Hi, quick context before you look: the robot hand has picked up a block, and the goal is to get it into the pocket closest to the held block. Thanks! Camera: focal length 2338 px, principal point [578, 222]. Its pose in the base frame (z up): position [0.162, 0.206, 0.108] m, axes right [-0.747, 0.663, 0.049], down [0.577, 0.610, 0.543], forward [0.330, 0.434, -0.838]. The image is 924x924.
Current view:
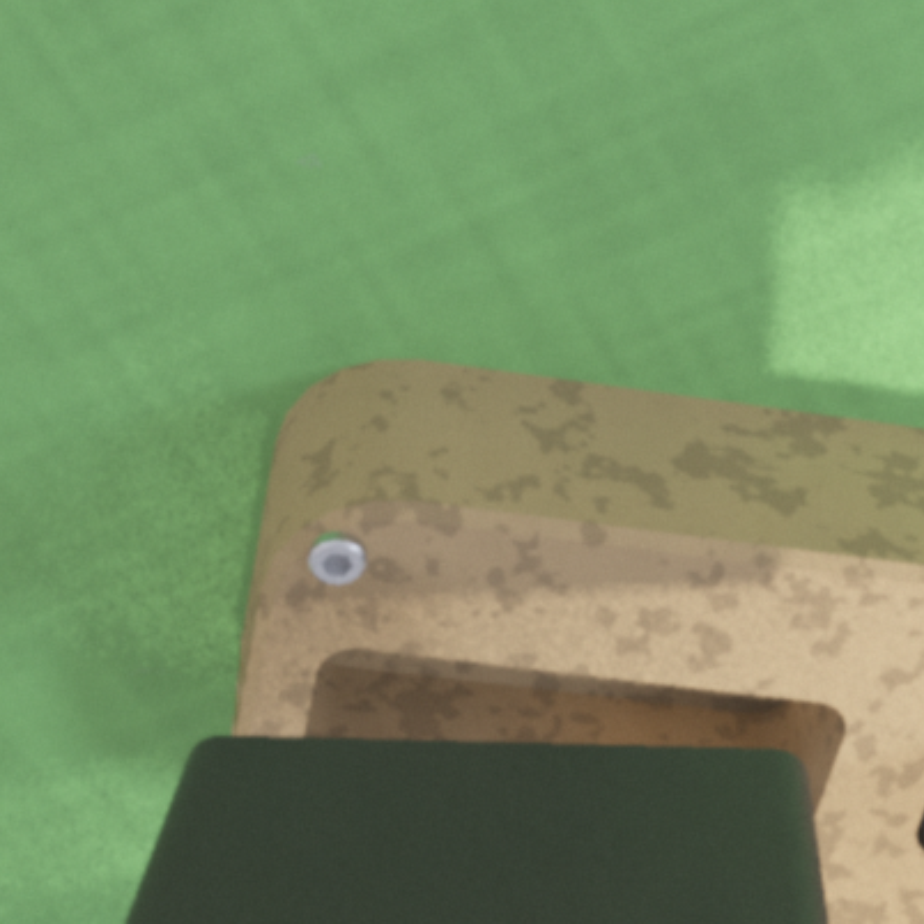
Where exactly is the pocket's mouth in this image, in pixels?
[573, 747]
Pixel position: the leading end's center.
[497, 837]
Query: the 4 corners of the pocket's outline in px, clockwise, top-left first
[321, 644], [855, 706], [805, 842], [293, 787]
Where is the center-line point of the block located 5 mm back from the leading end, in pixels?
[492, 875]
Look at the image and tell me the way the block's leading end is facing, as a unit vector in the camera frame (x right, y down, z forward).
[0.03, -0.27, 0.96]
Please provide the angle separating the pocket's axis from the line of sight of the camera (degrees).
46°
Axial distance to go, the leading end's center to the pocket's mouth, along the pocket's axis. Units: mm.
27 mm
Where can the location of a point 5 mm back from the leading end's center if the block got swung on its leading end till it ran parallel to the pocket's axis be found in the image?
[498, 892]
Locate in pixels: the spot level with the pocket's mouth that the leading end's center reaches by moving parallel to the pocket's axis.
[490, 581]
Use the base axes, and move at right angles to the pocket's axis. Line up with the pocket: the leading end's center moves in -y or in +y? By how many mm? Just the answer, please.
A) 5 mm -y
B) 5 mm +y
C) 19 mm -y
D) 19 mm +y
D
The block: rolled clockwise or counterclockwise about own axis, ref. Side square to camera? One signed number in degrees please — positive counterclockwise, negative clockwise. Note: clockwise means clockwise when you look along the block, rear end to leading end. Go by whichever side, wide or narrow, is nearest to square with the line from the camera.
6
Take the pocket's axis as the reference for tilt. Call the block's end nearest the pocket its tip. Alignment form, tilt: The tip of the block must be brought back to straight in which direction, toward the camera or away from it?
The tip must be brought back 17° toward the camera.
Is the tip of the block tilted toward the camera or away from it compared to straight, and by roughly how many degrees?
Away from the camera, 17°
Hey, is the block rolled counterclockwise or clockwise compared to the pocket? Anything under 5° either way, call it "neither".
Counterclockwise
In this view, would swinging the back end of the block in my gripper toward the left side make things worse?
Yes
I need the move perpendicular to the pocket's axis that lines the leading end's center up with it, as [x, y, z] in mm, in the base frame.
[7.7, 18.9, 0.0]
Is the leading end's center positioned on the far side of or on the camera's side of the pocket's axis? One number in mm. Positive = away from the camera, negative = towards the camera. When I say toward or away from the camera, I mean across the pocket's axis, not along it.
-19
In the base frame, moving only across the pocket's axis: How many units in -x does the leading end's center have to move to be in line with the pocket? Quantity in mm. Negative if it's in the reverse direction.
-8
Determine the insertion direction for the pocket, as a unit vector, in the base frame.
[0.00, 0.00, -1.00]
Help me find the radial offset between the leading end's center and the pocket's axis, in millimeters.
20 mm
